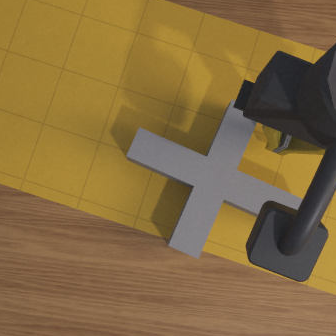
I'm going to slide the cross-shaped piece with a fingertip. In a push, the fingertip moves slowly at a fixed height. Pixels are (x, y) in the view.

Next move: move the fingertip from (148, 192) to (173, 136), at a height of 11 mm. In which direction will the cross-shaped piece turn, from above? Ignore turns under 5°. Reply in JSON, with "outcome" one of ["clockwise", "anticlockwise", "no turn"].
{"outcome": "clockwise"}
